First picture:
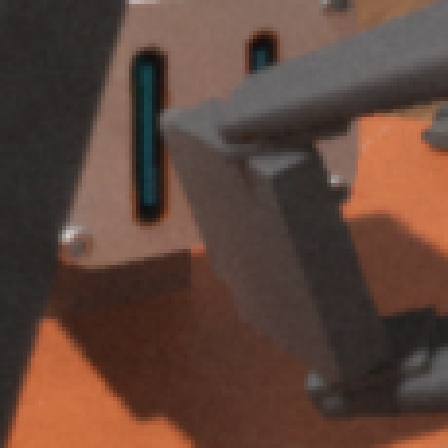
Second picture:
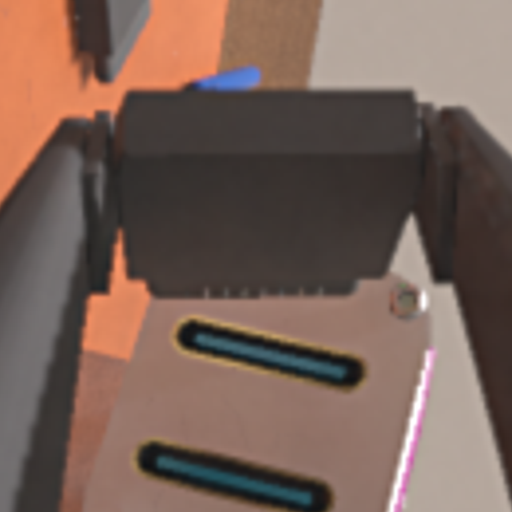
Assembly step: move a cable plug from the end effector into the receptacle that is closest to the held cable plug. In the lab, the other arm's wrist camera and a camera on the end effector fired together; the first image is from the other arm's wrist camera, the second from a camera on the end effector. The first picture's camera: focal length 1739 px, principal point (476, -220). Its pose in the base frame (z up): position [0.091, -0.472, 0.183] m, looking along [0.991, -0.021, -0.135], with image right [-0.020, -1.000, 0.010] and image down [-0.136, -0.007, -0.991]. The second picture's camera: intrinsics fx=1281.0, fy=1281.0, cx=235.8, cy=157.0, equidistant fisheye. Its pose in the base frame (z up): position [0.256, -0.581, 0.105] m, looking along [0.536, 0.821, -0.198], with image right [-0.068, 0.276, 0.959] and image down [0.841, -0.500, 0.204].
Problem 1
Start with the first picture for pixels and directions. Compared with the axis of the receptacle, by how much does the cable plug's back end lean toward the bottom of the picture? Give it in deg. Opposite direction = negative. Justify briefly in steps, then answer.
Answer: Tip at (200, 193)
50 mm back along its center line: (330, 267)
If it were straight, that would be at (331, 305)
The difference has a component of 37.4 px toward the top of the picture
At about 6.55 px/mm, that's 37.4 / 6.55 = 5.7 mm
Its back end leans asin(5.7 / 50) = 7° that way, so its tip points toward the bottom of the picture
Final answer: -7
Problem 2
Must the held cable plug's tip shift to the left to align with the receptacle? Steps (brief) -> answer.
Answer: Tip at (200, 193), receptacle at (149, 137)
Gap along the axis ≈ 27.5 mm
Pushed straight in, it lands at (143, 145)
Its miss has a component of 6.5 px to the left
Scale that way ≈ 5.31 px/mm
Offset = 6.5 / 5.31 = 1.2 mm
Final answer: no
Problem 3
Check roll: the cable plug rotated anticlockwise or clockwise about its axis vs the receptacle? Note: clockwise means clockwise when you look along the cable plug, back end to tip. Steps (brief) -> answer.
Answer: Across its tip, its midline runs from (186, 201) to (214, 186)
Matched to the receptacle, that would run from (185, 196) to (215, 191)
So it's rolled about 17° anticlockwise
Final answer: anticlockwise
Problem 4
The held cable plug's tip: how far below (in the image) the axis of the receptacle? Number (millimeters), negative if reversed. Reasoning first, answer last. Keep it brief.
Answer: Tip at (200, 193), receptacle at (149, 137)
Gap along the axis ≈ 27.5 mm
Pushed straight in, it lands at (143, 145)
Its miss has a component of 6.9 px toward the bottom of the picture
Scale that way ≈ 5.25 px/mm
Offset = 6.9 / 5.25 = 1.3 mm
Final answer: 1.3
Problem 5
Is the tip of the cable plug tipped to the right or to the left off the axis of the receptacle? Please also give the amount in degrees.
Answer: 0°
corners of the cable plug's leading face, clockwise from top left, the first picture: (154, 116), (183, 102), (245, 269), (217, 284)
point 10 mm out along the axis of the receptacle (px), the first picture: (169, 153)
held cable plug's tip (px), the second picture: (252, 282)
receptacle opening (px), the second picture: (269, 354)
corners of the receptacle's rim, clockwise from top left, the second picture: (183, 316), (366, 359), (358, 391), (173, 347)
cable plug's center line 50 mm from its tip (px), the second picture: (271, 123)
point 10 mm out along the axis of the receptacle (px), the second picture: (265, 333)
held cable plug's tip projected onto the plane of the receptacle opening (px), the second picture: (263, 345)
